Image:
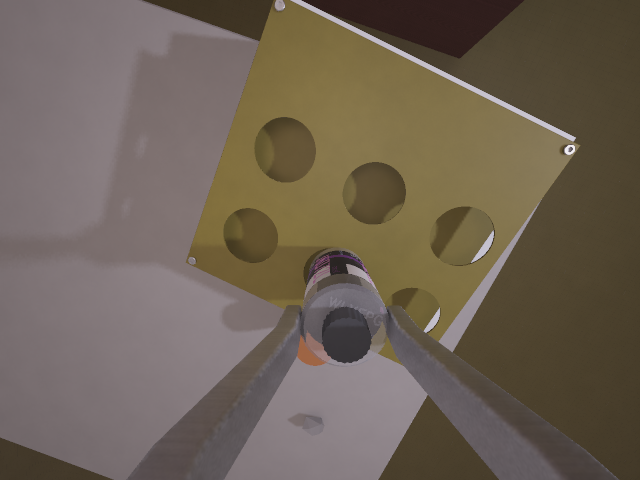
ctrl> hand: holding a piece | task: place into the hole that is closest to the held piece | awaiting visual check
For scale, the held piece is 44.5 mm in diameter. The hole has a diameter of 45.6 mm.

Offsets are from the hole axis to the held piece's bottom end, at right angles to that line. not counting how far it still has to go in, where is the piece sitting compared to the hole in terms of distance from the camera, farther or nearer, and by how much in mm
nearer, 2.8 mm
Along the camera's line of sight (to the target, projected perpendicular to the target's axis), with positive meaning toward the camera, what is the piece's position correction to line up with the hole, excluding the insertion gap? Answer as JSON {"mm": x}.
{"mm": -2.8}
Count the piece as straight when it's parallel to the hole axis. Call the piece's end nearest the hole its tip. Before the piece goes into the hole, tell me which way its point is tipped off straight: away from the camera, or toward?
Away
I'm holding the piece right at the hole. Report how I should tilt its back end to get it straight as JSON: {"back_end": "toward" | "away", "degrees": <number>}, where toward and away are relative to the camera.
{"back_end": "away", "degrees": 7}
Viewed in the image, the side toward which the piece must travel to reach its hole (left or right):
Left
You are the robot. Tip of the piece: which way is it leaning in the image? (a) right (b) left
b
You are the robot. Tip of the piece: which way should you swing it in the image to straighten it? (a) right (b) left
a
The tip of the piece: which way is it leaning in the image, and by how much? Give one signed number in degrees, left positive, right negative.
5°
